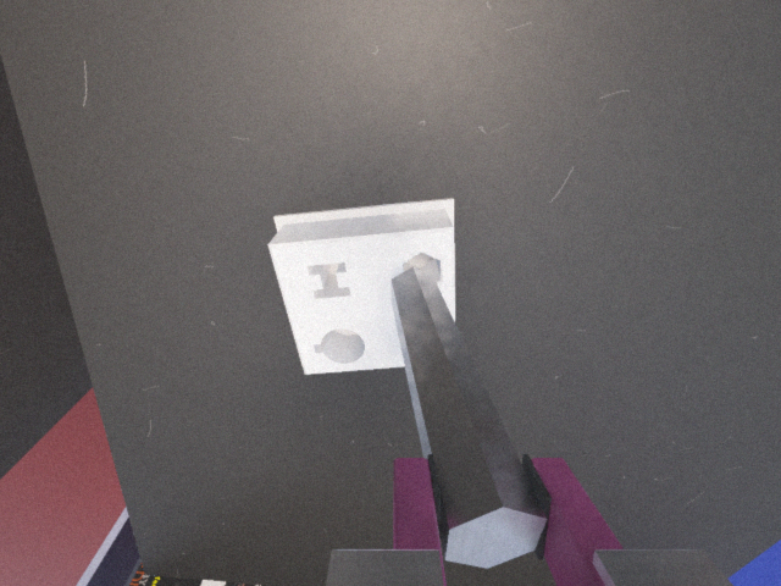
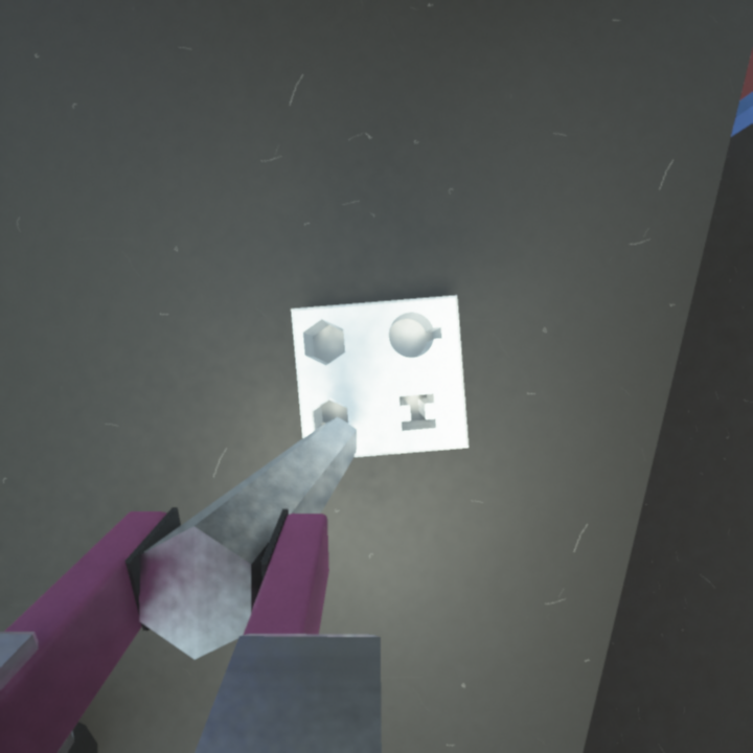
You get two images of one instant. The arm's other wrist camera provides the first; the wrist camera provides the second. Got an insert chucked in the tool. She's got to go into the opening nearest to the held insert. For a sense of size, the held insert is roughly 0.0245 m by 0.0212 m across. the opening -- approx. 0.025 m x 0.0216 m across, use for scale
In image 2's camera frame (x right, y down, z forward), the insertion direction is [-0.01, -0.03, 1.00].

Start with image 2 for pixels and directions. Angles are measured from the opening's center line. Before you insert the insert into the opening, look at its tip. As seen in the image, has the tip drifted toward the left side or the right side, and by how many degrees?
The right side, 6 degrees

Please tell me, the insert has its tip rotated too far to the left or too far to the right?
Too far to the right.

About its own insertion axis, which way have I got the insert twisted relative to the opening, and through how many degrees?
Clockwise, through 6 degrees.

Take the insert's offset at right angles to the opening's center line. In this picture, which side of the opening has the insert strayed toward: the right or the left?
It has strayed toward the right.

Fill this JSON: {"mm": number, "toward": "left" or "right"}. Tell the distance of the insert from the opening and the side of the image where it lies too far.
{"mm": 7.5, "toward": "right"}

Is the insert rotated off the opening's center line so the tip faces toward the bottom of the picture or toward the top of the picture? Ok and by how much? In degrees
0 deg

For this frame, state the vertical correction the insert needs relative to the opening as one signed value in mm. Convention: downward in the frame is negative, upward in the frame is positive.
+5.8 mm

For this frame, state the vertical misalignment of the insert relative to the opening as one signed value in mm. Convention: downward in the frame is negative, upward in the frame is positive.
-5.8 mm
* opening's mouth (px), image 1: [422, 272]
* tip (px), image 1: [412, 289]
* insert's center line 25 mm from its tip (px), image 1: [421, 315]
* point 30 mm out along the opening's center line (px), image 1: [426, 299]
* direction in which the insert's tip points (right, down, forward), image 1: [-0.10, -0.48, 0.87]
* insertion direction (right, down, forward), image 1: [0.00, -0.49, 0.87]
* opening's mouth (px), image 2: [330, 419]
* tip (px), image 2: [337, 439]
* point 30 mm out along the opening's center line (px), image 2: [323, 429]
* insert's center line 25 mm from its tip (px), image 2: [325, 452]
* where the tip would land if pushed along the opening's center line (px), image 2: [342, 428]
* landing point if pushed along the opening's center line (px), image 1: [409, 264]

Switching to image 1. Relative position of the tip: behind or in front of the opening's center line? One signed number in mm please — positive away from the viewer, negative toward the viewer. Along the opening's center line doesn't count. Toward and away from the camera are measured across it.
-6.8

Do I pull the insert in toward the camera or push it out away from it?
Push it out away from the camera, 6.8 mm.
